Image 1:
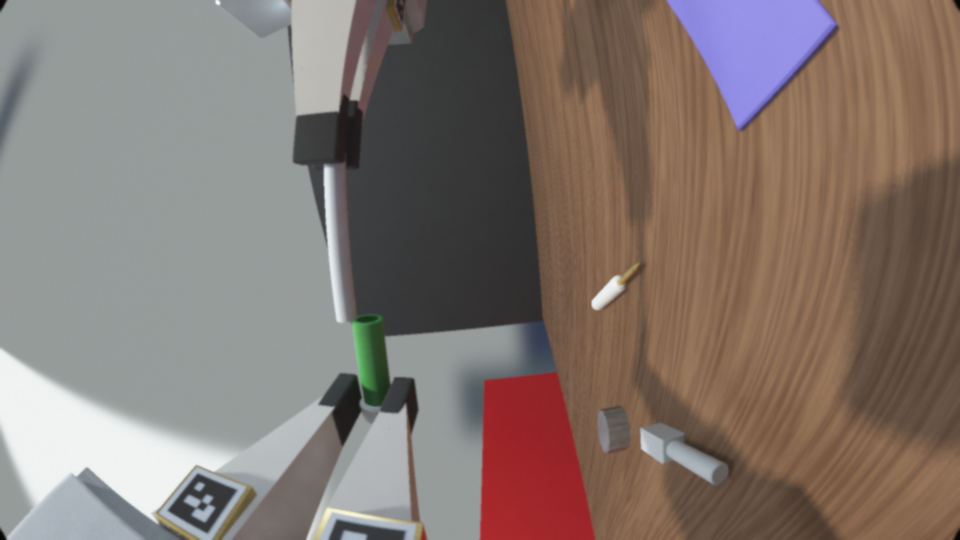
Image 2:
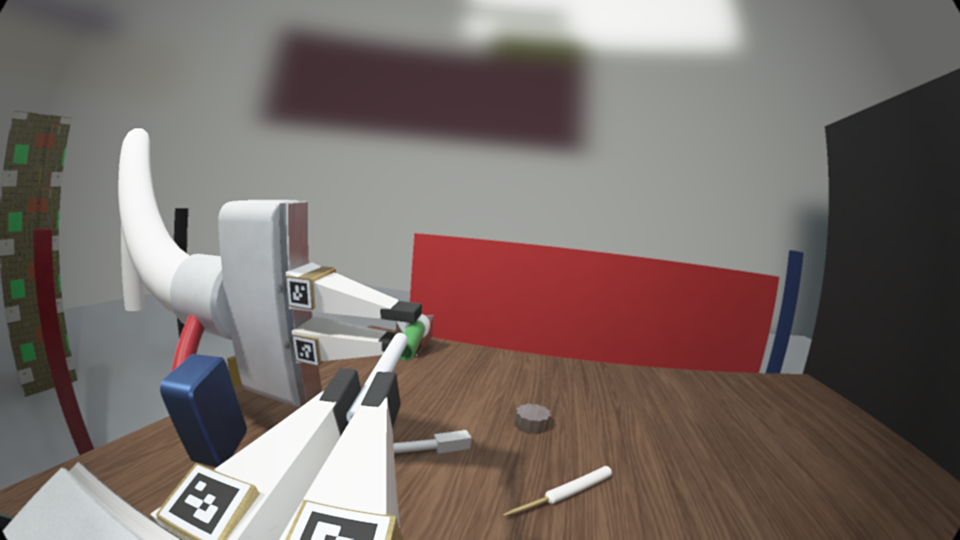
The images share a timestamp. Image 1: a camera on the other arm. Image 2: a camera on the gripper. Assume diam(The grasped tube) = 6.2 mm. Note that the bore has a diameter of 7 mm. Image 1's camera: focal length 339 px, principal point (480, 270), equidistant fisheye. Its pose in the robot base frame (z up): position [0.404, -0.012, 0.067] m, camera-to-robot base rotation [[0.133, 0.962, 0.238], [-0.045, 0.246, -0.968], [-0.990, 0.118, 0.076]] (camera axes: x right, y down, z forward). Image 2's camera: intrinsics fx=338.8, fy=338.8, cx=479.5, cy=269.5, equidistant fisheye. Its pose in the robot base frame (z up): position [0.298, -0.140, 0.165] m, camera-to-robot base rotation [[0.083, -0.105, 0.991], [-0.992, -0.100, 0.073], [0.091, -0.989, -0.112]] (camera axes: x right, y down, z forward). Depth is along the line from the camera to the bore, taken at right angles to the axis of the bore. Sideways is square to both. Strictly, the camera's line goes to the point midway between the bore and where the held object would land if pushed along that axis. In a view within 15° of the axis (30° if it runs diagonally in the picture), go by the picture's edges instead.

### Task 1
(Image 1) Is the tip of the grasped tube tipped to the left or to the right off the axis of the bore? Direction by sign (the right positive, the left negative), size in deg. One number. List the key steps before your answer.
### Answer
Tip at (347, 319)
30 mm back along its center line: (336, 216)
If it were straight, that would be at (338, 216)
The difference has a component of 1.8 px to the left
At about 3.46 px/mm, that's 1.8 / 3.46 = 0.5 mm
Its rear end leans asin(0.5 / 30) = 1° that way, so its tip points to the right
Answer: +1
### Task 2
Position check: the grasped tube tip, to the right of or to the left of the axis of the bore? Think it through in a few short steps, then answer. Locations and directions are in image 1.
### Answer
Tip at (347, 319), bore at (367, 318)
Gap along the axis ≈ 0.2 mm
Pushed straight in, it lands at (347, 319)
Its miss has a component of 20.2 px to the left
Scale that way ≈ 3.32 px/mm
Offset = 20.2 / 3.32 = 6.1 mm
Answer: Left
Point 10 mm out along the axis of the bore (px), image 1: (364, 285)
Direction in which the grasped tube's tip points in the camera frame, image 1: [0.04, 0.99, 0.16]
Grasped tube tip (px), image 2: (401, 339)
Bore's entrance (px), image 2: (404, 352)
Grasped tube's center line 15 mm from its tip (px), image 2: (392, 354)
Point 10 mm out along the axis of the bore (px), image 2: (398, 362)
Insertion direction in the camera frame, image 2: [0.03, -0.22, 0.97]
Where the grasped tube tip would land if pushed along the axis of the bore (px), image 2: (401, 339)
